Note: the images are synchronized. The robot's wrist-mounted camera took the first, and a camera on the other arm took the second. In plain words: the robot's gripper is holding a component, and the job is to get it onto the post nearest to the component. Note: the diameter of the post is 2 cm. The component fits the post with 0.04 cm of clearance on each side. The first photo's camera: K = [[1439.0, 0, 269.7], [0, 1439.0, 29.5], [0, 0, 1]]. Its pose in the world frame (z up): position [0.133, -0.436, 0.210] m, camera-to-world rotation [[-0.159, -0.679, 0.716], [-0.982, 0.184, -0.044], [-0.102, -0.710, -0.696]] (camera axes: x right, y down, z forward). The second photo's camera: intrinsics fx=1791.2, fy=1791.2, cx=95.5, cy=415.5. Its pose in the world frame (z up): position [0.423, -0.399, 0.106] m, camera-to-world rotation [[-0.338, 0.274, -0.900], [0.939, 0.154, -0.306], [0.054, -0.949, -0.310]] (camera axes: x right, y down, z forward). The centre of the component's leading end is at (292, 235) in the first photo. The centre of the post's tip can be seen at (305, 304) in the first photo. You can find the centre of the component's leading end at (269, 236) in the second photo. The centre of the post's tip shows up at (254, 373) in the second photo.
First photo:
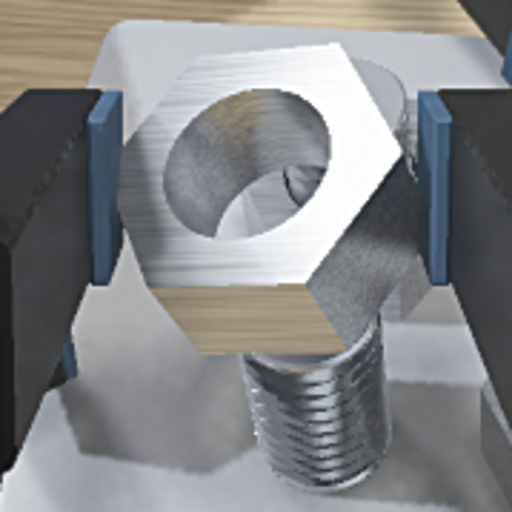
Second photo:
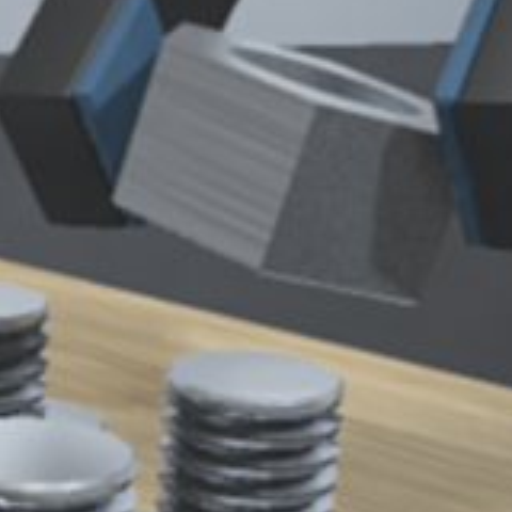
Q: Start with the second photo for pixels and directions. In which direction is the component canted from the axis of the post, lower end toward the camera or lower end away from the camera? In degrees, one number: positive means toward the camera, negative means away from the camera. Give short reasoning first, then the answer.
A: If it were straight, the component would be seen about 78° from end-on
It's seen about 78° from end-on
Its upper end leans 78 - 78 = 0°
=> 0
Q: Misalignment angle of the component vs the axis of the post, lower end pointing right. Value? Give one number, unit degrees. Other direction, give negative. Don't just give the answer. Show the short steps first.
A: Lower end at (269, 236)
10 mm back along its center line: (301, 145)
If it were straight, that would be at (277, 140)
The difference has a component of 23.9 px right
At about 9.78 px/mm, that's 23.9 / 9.78 = 2.4 mm
Its upper end leans asin(2.4 / 10) = 14° that way, so its lower end points left
=> -14
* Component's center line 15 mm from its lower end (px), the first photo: (252, 170)
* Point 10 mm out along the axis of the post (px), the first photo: (298, 259)
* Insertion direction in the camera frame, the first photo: [0.10, 0.71, 0.70]
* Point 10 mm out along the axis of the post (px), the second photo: (262, 282)
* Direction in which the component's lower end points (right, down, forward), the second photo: [-0.29, 0.90, 0.32]
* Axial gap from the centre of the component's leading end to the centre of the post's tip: 15.0 mm
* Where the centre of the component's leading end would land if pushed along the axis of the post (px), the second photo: (257, 374)
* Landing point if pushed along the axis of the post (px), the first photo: (302, 305)
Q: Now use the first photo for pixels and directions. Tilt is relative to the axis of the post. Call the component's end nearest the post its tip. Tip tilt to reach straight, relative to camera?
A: 4° toward the camera.
